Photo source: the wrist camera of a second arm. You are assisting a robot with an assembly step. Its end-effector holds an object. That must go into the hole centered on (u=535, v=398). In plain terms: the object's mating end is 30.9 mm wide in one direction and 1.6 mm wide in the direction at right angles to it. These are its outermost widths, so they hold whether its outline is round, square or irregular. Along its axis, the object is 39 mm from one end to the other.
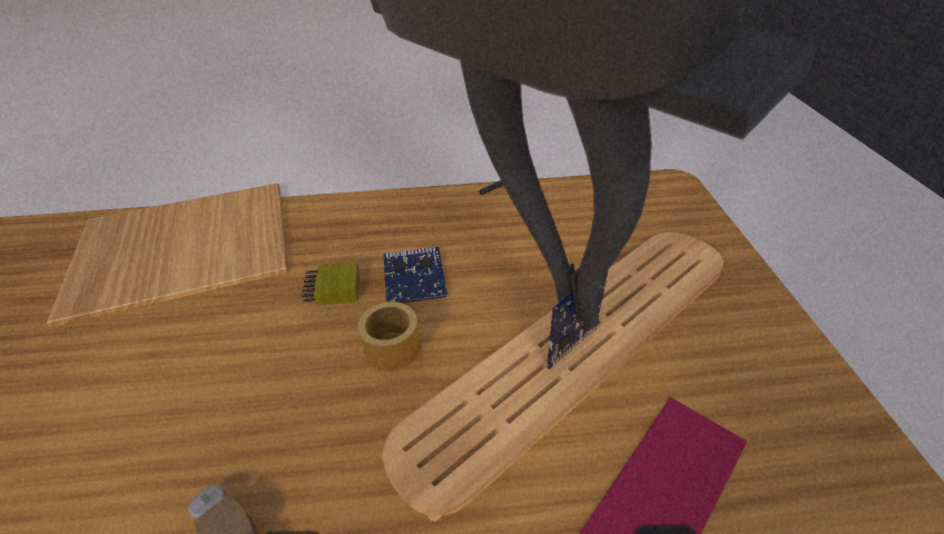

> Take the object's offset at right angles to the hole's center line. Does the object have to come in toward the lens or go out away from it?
in
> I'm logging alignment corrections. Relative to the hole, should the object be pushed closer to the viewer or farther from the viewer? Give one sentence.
It should be pushed closer to the viewer.
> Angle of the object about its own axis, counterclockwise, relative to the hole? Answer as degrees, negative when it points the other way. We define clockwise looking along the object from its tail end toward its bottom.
0
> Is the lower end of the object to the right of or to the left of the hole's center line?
right
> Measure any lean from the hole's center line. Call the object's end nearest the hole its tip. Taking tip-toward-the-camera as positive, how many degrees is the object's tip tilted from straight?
-4 degrees
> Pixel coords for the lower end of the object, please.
[572, 348]
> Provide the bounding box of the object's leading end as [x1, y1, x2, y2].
[546, 327, 596, 370]
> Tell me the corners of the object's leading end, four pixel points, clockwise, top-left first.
[546, 367], [593, 327], [596, 329], [549, 370]
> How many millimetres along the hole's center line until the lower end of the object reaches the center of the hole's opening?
1.6 mm
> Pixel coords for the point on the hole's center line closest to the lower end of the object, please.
[535, 396]
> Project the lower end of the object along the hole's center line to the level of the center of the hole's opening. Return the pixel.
[571, 350]
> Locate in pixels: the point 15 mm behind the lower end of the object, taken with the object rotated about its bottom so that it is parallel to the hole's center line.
[575, 324]
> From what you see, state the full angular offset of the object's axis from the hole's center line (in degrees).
4
